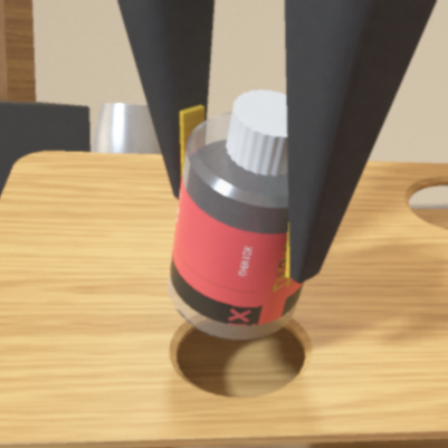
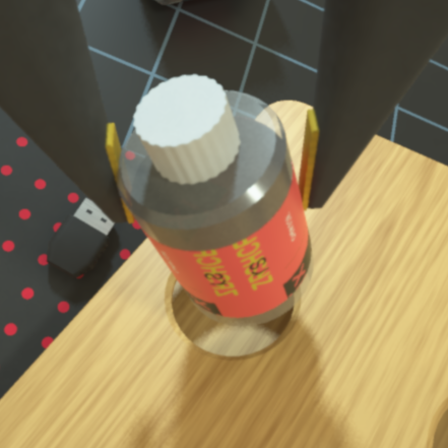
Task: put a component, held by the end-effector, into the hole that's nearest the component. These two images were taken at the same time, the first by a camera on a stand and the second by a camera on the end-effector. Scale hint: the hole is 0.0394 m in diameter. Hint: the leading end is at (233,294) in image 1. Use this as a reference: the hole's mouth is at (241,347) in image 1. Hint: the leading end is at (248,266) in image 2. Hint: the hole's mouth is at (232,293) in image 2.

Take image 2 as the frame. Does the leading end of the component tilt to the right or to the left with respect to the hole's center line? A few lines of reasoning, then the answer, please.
Leading end at (248,266)
50 mm back along its center line: (201,159)
If it were straight, that would be at (249,153)
The difference has a component of 48.2 px to the left
At about 4.57 px/mm, that's 48.2 / 4.57 = 10.5 mm
Its rear end leans asin(10.5 / 50) = 12° that way, so its leading end points to the right
Final answer: Right
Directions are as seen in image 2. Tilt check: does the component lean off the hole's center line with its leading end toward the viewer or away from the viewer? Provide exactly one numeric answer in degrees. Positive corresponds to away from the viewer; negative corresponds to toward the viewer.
1
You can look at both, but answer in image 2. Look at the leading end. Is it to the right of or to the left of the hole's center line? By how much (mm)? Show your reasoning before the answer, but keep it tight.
Leading end at (248,266), hole at (232,293)
Gap along the axis ≈ 17.5 mm
Pushed straight in, it lands at (248,294)
Its miss has a component of 15.9 px to the right
Scale that way ≈ 3.16 px/mm
Offset = 15.9 / 3.16 = 5.0 mm
Final answer: Right, 5.0 mm
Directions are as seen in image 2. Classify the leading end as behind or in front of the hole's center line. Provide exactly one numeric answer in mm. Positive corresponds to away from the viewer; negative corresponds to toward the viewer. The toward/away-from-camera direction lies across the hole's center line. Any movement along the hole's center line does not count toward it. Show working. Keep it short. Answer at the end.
Image 2: leading end at (248,266), hole at (232,293)
Image 1: leading end at (233,294), hole at (241,347)
Let g be the gap along the axis, d the offset away from image 2's camera, and s the offset to the right in image 2
s ≈ 5.0 mm
In image 2 it looks 7.6 mm out along the axis: 0.45 g + 0.89 d - 0.03 s = 7.6
In image 1 it looks 15.9 mm out along the axis: 0.75 g - 0.39 d + 0.53 s = 15.9
Solving: g = 17.6 mm, d = -0.2 mm
Final answer: -0.2
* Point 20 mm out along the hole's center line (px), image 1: (242,296)
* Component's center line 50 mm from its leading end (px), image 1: (261,163)
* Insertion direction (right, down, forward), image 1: [-0.11, 0.81, 0.58]
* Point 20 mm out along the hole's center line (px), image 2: (231,262)
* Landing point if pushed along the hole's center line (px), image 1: (232,338)
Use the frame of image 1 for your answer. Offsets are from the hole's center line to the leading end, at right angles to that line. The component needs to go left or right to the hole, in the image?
Right
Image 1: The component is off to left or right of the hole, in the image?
Left
